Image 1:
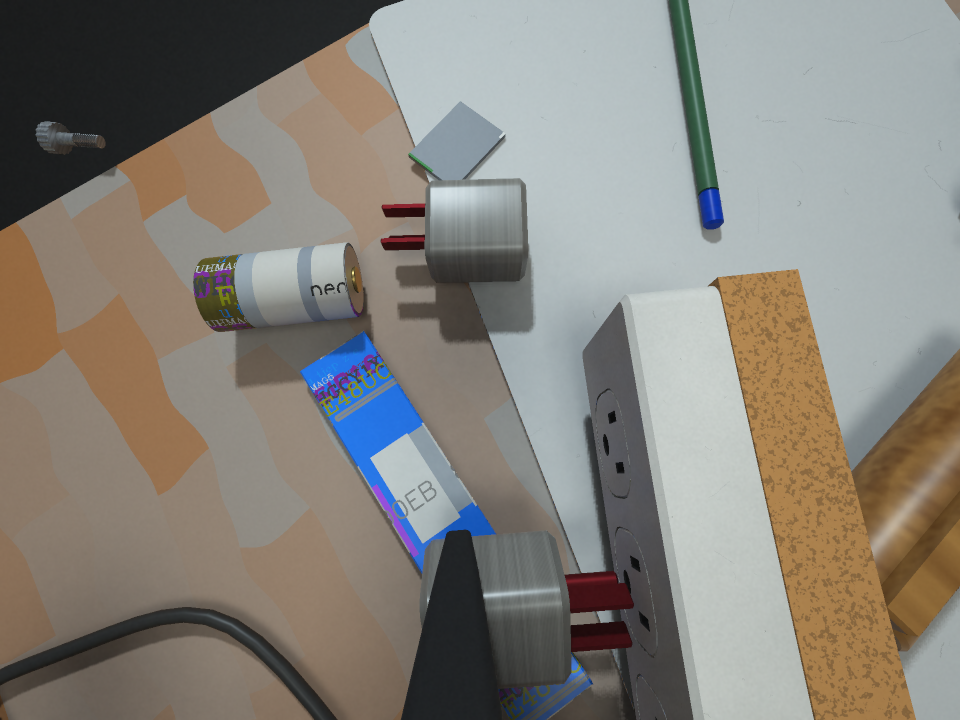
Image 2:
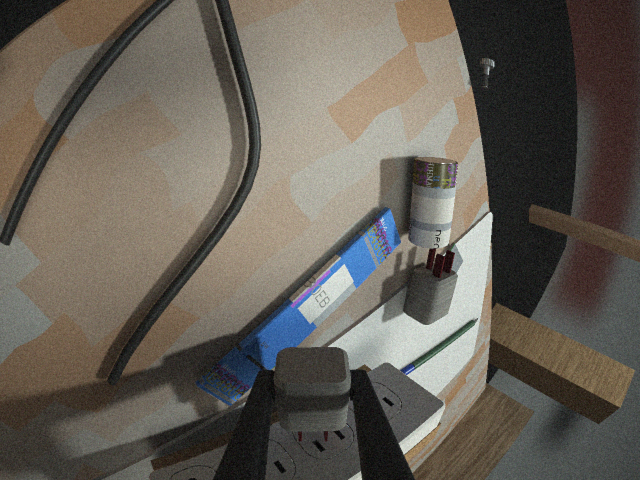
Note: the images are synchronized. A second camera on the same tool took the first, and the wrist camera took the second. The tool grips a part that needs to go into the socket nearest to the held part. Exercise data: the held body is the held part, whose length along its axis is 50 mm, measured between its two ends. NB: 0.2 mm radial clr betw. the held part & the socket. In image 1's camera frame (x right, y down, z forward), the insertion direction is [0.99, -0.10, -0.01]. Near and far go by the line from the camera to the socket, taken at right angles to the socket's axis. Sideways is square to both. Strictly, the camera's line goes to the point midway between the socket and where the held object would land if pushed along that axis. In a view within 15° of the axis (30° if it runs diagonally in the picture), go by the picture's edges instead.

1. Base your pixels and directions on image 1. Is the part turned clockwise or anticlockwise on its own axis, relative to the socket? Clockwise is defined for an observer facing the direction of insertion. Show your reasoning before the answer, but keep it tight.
Across its tip, its midline runs from (614, 573) to (633, 625)
Matched to the socket, that would run from (615, 590) to (632, 606)
So it's rolled about 34° clockwise
=> Clockwise

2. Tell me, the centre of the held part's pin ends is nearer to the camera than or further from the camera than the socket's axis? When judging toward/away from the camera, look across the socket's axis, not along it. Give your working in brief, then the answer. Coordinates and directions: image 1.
Image 1: tip at (623, 598), socket at (633, 587)
Image 2: tip at (312, 429), socket at (323, 433)
Let g be the gap along the axis, d the offset away from image 1's camera, and s the offset downward in image 1
s ≈ 2.2 mm
In image 1 it looks 3.0 mm out along the axis: 0.97 g + 0.23 d = 3.0
In image 2 it looks -5.2 mm across the axis (right is positive): -0.76 d - 0.65 s = -5.2
Solving: g = 1.9 mm, d = 5.0 mm
=> Further

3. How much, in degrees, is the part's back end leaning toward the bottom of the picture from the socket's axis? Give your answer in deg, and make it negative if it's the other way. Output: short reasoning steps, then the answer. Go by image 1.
Tip at (623, 598)
30 mm back along its center line: (505, 607)
If it were straight, that would be at (506, 609)
The difference has a component of 1.7 px toward the top of the picture
At about 4.38 px/mm, that's 1.7 / 4.38 = 0.4 mm
Its back end leans asin(0.4 / 30) = 1° that way, so its tip points toward the bottom of the picture
=> -1

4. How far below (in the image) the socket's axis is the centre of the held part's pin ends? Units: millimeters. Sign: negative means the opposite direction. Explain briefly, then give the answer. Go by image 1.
Tip at (623, 598), socket at (633, 587)
Gap along the axis ≈ 1.9 mm
Pushed straight in, it lands at (630, 597)
Its miss has a component of 9.9 px toward the bottom of the picture
Scale that way ≈ 4.47 px/mm
Offset = 9.9 / 4.47 = 2.2 mm
=> 2.2

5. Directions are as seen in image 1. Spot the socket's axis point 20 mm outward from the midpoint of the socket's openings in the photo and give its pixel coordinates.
(553, 594)

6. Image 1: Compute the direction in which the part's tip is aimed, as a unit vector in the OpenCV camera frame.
[1.00, -0.09, -0.01]

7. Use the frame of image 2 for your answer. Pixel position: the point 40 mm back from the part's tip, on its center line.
(312, 379)

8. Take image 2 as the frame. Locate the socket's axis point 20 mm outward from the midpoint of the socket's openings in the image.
(323, 412)

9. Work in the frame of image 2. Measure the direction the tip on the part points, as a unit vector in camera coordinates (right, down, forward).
[0.00, 0.93, 0.36]

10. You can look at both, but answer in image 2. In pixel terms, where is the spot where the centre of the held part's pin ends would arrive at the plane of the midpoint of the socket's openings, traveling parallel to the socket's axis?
(313, 430)

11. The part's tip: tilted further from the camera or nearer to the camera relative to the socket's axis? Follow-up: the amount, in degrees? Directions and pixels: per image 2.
0°

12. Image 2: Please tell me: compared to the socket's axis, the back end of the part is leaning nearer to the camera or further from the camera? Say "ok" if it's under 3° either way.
ok
